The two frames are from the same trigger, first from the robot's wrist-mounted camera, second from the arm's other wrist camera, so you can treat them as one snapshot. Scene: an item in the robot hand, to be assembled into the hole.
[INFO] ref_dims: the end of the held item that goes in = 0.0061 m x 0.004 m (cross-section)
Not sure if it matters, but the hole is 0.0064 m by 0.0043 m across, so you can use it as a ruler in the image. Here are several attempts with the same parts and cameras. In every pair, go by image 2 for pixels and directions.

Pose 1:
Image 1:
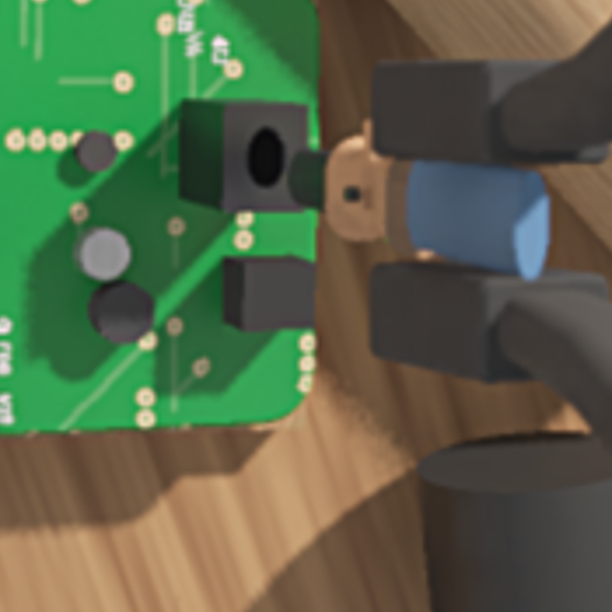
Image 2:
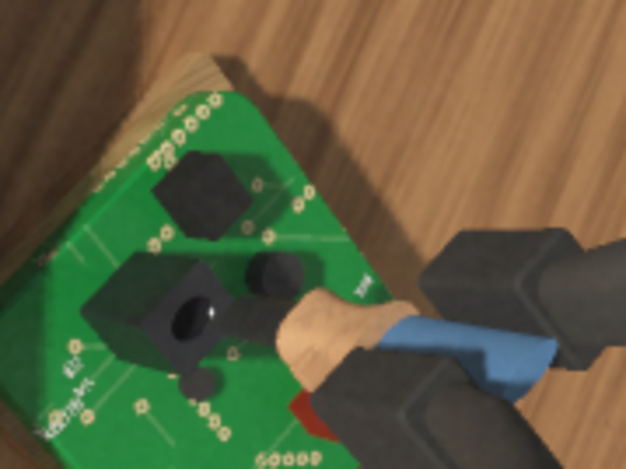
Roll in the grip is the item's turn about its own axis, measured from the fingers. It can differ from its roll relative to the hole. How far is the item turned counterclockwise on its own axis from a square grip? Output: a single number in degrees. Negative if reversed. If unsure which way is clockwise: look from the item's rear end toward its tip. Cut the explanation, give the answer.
0
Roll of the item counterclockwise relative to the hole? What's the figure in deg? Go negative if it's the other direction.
0
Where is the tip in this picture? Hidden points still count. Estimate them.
(239,315)
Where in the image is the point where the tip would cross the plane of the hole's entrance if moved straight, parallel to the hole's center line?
(196,307)

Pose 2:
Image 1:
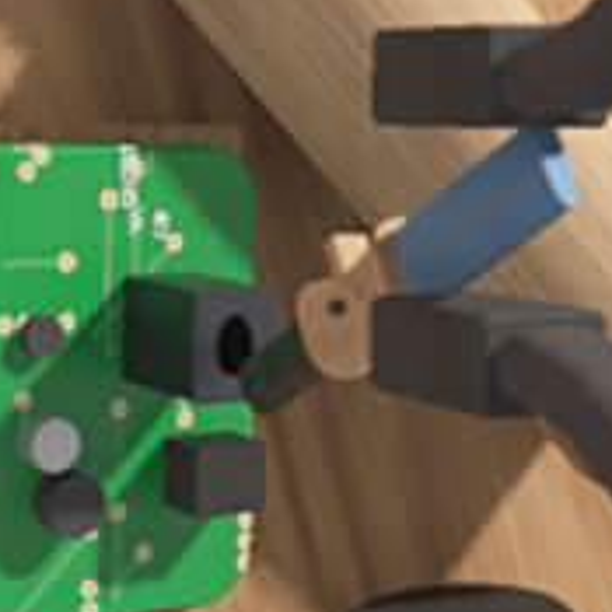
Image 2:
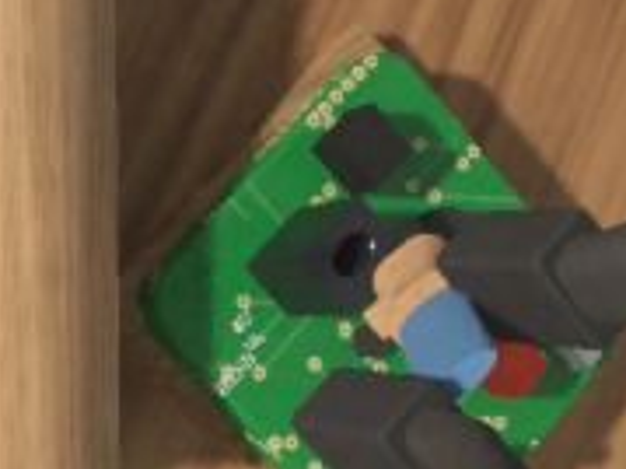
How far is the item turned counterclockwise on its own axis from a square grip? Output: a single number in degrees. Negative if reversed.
0
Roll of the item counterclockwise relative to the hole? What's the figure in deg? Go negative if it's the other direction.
0
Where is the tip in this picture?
(401,238)
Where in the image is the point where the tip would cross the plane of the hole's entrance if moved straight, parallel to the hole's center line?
(375,242)

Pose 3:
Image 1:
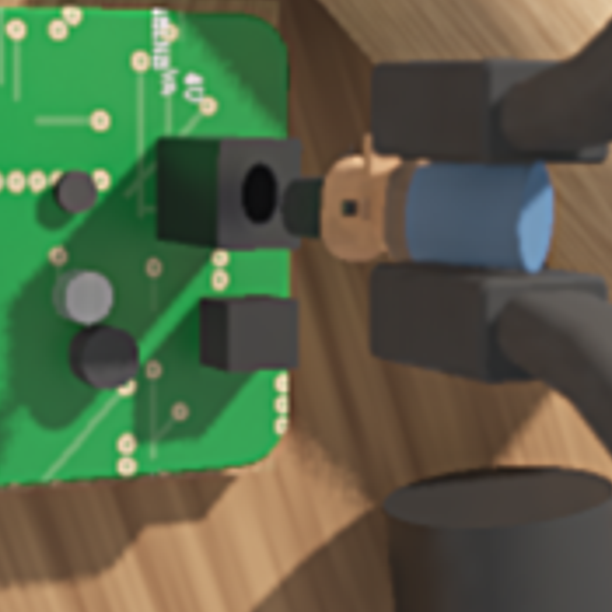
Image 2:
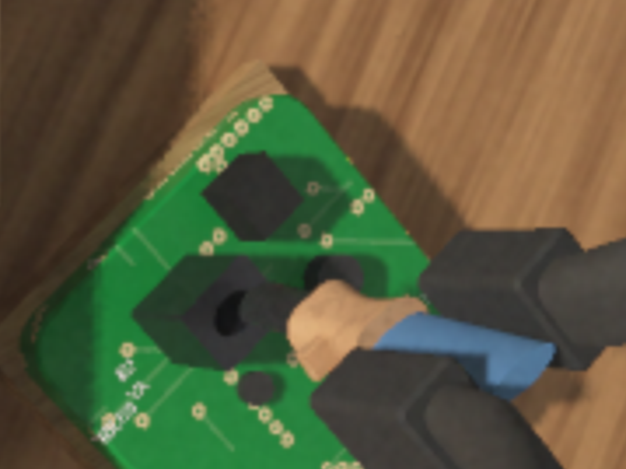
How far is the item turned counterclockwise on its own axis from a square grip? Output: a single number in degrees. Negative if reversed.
-5
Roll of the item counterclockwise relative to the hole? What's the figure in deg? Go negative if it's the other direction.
-5
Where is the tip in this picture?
(258,302)
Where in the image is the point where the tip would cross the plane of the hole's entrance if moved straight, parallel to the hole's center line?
(235,300)

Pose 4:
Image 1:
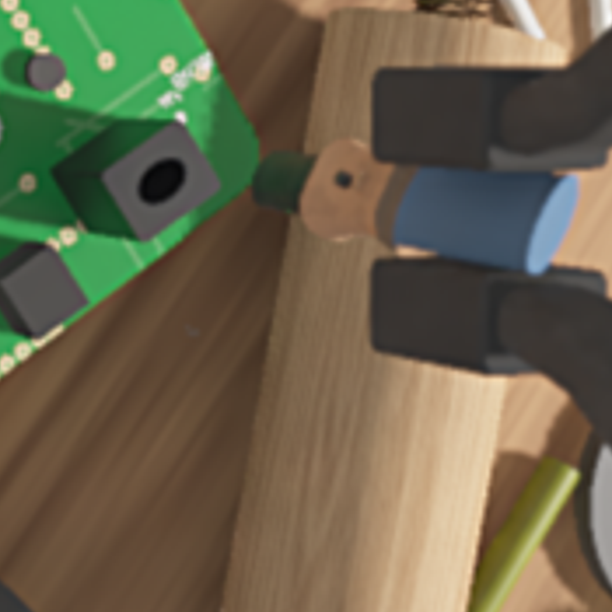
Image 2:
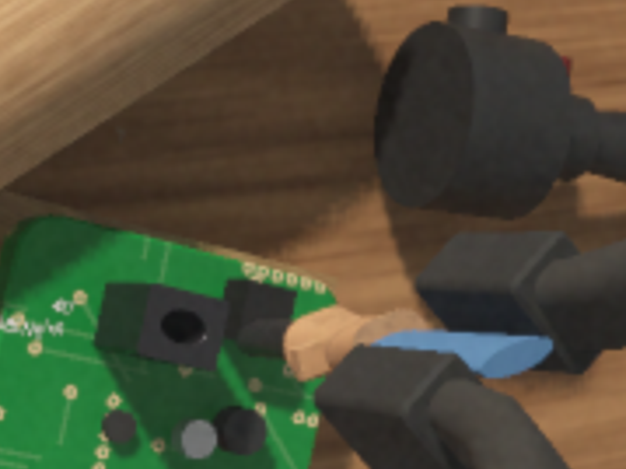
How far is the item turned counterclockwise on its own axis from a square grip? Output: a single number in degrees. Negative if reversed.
-26
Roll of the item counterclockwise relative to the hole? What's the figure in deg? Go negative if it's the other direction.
30
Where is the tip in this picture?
(257,337)
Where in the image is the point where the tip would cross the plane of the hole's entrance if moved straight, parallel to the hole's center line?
(173,329)
